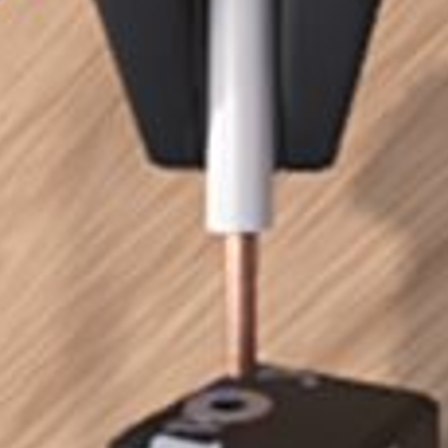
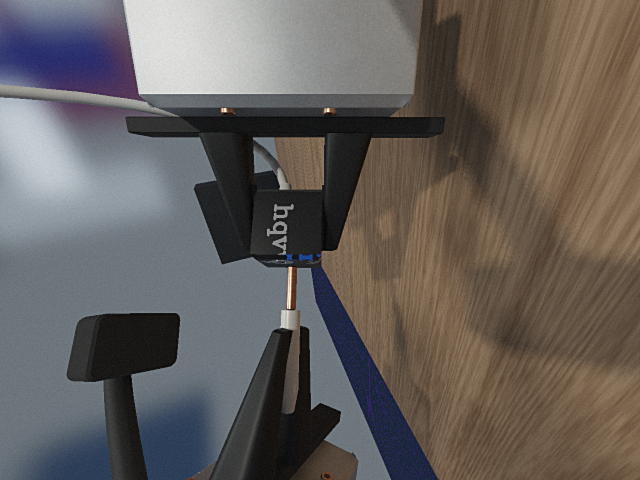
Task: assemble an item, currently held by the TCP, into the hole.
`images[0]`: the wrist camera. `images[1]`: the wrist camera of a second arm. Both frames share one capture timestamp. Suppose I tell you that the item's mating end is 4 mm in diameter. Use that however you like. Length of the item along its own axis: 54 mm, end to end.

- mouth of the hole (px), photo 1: x=228, y=405
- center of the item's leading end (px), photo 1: x=240, y=375
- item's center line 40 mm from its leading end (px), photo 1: x=242, y=37
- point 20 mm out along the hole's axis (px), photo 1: x=229, y=233
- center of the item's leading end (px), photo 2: x=292, y=266
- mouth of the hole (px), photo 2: x=282, y=261
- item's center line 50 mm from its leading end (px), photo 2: x=287, y=398
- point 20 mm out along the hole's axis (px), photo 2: x=280, y=310
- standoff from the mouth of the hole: 1.9 mm
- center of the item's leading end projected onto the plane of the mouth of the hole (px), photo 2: x=292, y=261
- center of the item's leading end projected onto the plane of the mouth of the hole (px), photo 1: x=240, y=391
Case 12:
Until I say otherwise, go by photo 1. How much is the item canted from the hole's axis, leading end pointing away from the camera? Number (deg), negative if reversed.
0
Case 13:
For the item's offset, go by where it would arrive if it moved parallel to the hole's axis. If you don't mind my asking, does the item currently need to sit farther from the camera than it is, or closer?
closer
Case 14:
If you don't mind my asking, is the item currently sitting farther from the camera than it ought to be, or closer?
farther
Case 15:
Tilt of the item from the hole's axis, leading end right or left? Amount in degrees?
0 degrees
